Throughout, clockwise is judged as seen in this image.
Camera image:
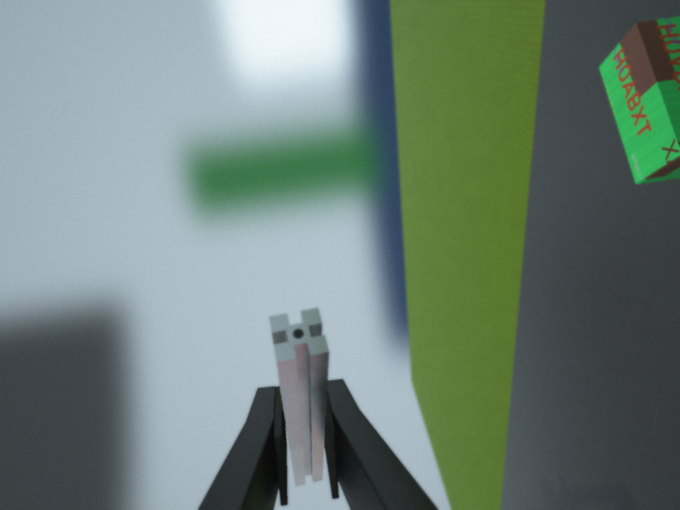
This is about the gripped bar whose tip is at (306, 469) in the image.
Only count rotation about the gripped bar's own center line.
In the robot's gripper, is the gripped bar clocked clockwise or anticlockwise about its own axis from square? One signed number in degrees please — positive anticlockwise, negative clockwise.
6
